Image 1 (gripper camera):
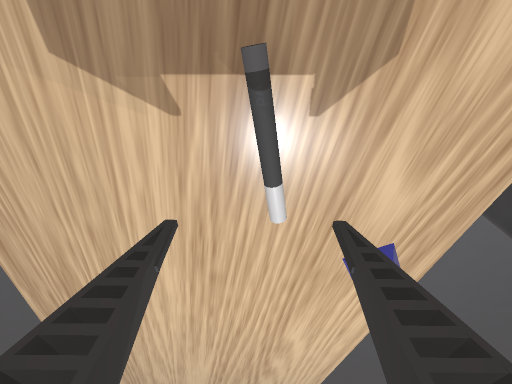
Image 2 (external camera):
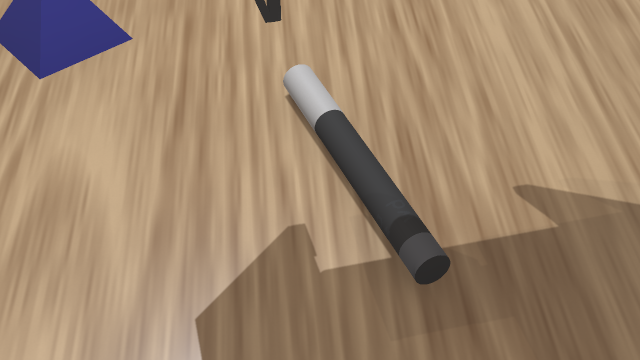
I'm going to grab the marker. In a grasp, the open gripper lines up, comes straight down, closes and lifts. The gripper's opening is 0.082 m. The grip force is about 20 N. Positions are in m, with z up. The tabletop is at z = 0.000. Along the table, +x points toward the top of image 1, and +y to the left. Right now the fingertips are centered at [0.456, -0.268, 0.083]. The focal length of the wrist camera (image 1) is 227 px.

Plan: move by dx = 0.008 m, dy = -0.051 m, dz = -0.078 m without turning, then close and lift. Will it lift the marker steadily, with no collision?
No.

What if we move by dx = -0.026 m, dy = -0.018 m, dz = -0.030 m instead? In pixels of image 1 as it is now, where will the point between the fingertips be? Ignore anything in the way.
[281, 221]

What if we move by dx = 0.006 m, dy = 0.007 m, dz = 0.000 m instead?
[242, 214]

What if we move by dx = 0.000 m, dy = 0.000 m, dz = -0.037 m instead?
[255, 185]

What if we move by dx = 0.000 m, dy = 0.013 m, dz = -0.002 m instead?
[231, 220]

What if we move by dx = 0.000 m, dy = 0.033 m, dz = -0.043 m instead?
[207, 180]

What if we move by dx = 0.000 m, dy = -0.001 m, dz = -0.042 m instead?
[257, 180]

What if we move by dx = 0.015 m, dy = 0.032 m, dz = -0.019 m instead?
[199, 179]

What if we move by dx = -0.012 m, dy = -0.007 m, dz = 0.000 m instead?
[267, 238]
